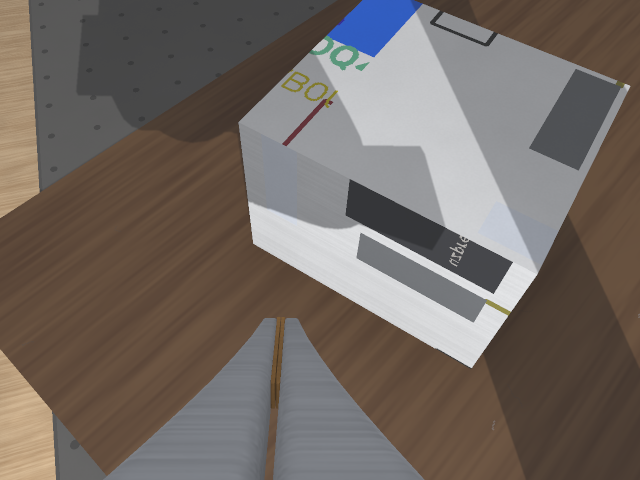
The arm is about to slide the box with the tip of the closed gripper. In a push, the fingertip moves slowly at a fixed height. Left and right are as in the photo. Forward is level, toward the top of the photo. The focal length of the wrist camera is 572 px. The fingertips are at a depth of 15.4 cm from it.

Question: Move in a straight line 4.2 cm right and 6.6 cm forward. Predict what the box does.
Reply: It slides along with almost no turn.
